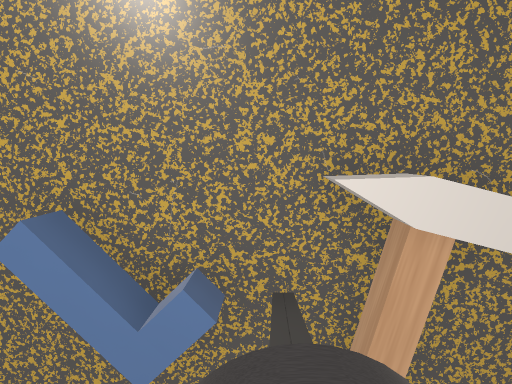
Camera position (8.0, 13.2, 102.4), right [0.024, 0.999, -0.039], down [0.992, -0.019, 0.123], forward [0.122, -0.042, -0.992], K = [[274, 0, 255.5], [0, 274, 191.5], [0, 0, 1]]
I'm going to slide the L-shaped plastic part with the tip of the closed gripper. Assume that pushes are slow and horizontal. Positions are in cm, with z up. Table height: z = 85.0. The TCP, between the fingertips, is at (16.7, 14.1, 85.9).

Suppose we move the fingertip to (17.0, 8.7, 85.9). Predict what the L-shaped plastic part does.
It slides along with almost no turn.

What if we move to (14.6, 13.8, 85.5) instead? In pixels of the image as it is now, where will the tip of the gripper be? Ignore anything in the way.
(279, 261)

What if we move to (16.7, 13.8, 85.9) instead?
(278, 296)
